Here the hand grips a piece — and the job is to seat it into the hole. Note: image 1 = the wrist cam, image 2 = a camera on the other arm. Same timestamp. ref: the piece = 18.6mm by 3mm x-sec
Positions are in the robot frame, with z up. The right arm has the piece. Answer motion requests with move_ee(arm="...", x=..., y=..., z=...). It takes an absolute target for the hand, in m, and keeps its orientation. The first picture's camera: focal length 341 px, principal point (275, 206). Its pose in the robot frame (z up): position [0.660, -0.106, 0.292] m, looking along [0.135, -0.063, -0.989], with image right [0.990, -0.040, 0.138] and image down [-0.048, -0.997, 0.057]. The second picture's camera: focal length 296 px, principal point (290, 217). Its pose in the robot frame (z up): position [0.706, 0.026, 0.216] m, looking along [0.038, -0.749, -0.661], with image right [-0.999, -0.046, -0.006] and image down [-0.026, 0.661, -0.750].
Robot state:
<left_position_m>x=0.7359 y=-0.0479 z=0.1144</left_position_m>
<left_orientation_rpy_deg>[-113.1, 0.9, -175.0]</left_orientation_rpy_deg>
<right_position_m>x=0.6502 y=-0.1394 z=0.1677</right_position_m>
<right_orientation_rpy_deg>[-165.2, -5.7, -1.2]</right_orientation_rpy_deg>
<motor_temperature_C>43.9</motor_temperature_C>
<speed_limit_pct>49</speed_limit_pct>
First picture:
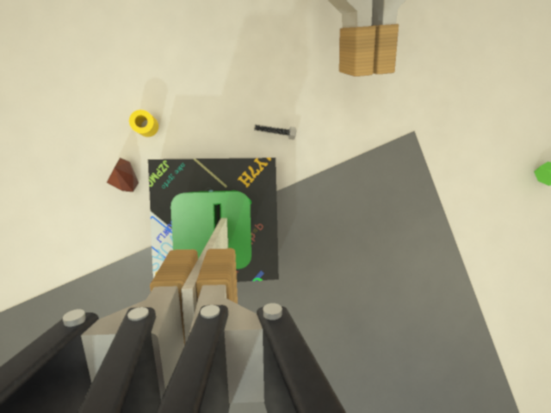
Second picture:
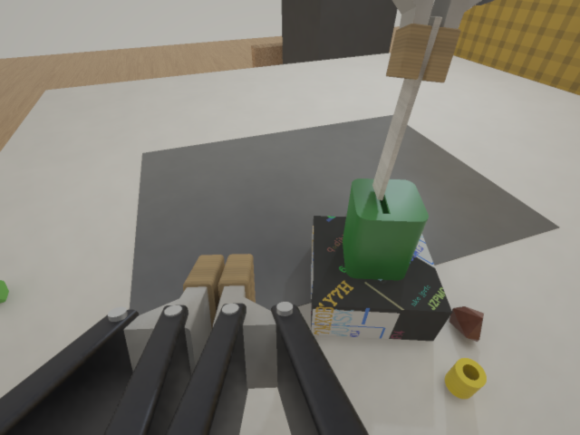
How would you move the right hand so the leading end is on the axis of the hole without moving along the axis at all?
move_ee(arm="right", x=0.6466, y=-0.1321, z=0.1677)

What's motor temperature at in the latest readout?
43.9 C

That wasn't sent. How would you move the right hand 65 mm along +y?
move_ee(arm="right", x=0.6502, y=-0.0744, z=0.1677)
